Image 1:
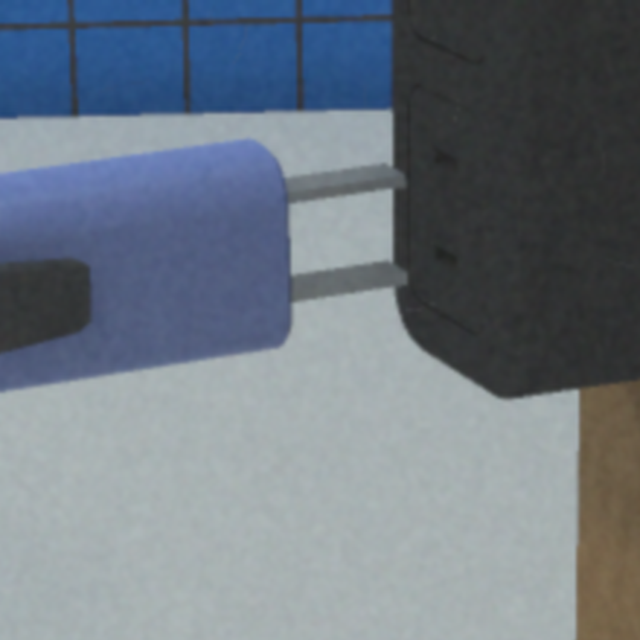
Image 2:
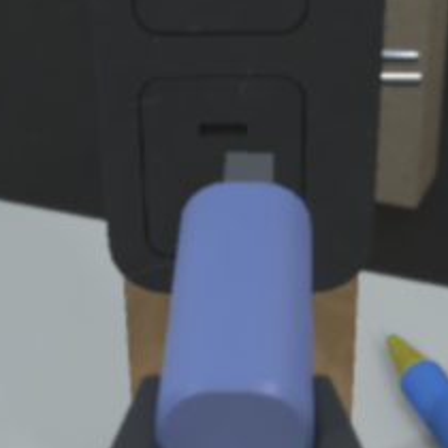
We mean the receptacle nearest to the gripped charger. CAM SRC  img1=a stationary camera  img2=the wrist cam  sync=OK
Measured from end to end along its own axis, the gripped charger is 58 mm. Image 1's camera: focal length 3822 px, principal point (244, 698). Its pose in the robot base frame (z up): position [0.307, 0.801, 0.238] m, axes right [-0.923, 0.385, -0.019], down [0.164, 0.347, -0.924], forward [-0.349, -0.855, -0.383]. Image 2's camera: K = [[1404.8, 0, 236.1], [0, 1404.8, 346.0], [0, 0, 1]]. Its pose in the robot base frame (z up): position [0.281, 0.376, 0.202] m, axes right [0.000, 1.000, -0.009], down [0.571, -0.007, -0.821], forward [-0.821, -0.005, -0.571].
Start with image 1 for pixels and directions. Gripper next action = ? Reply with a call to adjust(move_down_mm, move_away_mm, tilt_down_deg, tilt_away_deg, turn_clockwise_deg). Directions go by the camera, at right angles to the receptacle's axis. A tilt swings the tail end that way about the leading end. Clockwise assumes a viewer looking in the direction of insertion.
adjust(-0.9, 3.6, -1, -2, 0)
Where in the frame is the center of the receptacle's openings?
(446, 210)
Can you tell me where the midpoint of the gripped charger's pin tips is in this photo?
(399, 223)
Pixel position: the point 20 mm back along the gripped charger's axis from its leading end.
(250, 245)
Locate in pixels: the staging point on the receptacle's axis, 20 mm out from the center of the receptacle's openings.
(302, 228)
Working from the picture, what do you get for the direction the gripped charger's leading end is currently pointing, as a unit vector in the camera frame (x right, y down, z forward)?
[0.94, -0.18, 0.31]
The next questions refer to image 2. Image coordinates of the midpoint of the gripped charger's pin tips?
(249, 197)
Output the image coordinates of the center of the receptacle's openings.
(223, 170)
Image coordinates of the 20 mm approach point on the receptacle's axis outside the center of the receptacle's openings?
(221, 242)
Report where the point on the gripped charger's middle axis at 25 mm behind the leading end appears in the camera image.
(244, 301)
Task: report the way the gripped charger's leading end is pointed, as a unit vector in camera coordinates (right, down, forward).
[0.04, -0.59, 0.80]
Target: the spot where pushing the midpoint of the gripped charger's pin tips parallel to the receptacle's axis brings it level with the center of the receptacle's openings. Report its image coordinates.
(249, 169)
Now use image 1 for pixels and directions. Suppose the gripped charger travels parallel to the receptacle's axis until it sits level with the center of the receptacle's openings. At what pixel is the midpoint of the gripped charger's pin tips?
(458, 215)
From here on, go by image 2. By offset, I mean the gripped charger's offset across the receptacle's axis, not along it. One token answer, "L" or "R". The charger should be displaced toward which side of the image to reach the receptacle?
L
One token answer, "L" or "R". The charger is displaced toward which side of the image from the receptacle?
R
